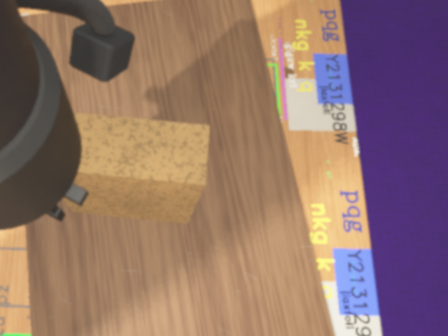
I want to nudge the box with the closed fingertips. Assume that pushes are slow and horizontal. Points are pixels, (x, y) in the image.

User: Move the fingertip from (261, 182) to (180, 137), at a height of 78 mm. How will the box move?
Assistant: It slides, and turns counterclockwise by about 15° (seen from above).

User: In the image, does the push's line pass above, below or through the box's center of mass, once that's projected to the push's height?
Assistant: Above it

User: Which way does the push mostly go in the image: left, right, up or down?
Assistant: left
